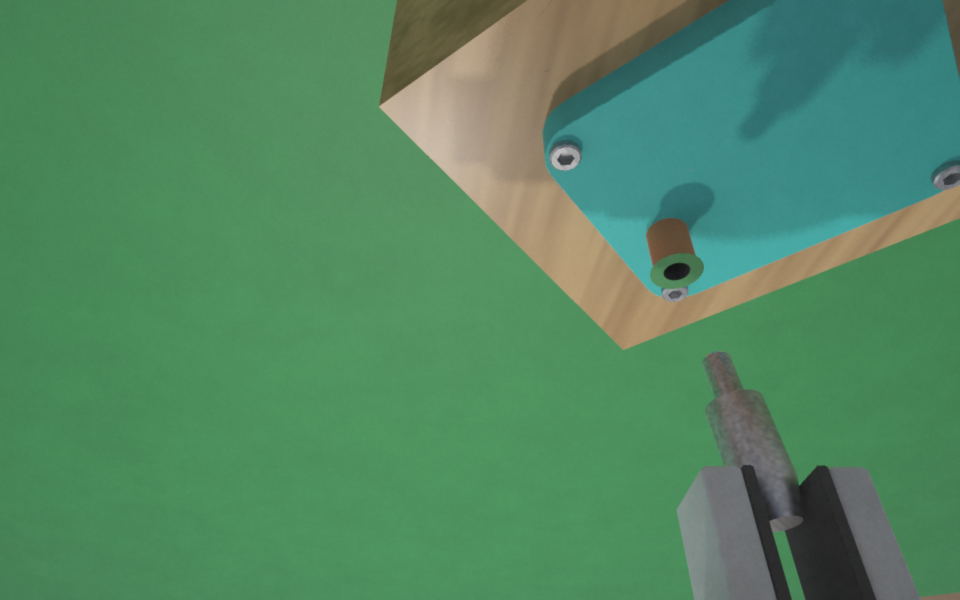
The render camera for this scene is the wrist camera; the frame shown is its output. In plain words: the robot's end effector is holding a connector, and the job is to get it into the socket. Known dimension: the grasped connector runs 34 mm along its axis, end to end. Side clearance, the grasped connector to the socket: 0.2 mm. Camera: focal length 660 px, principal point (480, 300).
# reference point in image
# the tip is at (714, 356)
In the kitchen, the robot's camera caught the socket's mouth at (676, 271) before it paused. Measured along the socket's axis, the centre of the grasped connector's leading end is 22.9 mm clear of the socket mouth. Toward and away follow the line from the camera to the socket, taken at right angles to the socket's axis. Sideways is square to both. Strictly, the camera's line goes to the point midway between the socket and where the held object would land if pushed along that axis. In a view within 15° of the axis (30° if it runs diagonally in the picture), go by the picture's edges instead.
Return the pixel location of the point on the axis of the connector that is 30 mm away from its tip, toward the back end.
(772, 502)

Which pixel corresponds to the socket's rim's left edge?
(663, 274)

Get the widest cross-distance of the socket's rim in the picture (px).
27 px

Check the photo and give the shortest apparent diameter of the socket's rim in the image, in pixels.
17 px

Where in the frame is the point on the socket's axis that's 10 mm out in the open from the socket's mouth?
(685, 306)

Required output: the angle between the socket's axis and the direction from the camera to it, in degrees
50°

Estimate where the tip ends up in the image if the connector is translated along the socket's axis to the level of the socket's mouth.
(690, 270)

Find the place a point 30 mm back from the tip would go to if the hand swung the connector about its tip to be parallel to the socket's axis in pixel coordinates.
(755, 503)

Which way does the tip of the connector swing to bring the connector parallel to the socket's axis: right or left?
right

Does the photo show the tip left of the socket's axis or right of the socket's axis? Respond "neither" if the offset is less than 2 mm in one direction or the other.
right

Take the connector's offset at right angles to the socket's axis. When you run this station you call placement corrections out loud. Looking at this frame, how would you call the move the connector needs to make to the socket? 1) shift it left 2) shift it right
1

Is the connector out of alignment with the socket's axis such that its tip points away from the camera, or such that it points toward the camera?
toward
